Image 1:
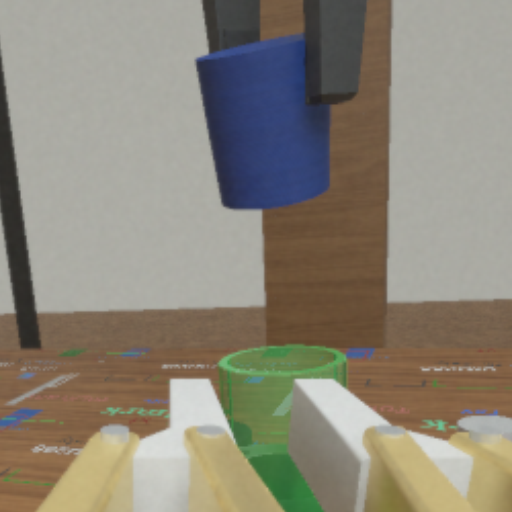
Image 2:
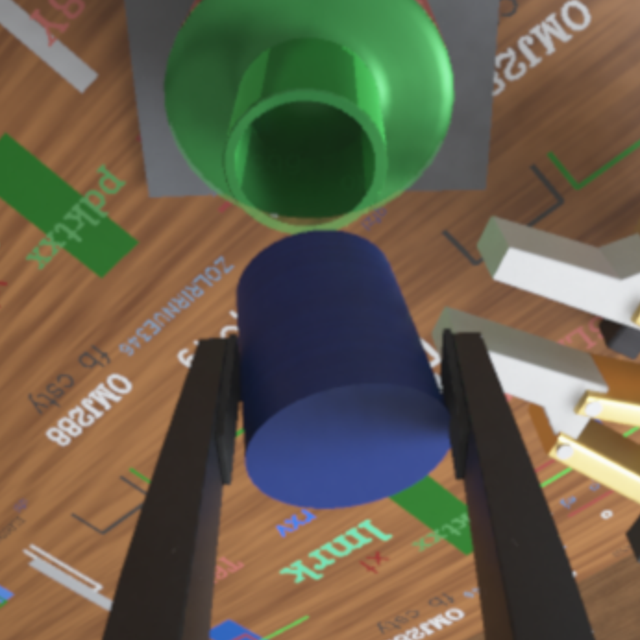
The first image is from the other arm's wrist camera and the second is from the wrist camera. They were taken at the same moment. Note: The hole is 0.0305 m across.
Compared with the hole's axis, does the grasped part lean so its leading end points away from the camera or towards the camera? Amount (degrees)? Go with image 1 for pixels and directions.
Away, 13.3°

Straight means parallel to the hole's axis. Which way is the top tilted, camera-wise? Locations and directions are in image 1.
Toward the camera.

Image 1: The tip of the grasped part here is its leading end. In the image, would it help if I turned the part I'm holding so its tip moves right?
No

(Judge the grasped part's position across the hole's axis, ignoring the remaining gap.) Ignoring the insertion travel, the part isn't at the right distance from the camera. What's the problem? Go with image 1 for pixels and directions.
It's too close to the camera.

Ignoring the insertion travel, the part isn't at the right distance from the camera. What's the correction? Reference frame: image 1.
Move it farther from the camera.

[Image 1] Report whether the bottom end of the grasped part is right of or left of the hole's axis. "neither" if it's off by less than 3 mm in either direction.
neither
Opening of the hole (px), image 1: (280, 358)
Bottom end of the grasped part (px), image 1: (274, 194)
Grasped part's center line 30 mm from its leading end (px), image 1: (263, 67)
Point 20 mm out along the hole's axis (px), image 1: (278, 288)
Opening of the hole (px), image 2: (305, 165)
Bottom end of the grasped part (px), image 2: (314, 290)
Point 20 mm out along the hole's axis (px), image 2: (302, 209)
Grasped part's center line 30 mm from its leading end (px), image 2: (345, 426)
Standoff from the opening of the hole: 45 mm
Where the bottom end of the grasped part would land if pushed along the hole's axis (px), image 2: (317, 174)
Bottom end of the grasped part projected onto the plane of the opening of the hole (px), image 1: (279, 361)

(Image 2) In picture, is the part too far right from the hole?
Yes

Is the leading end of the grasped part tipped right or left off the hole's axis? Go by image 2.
Left
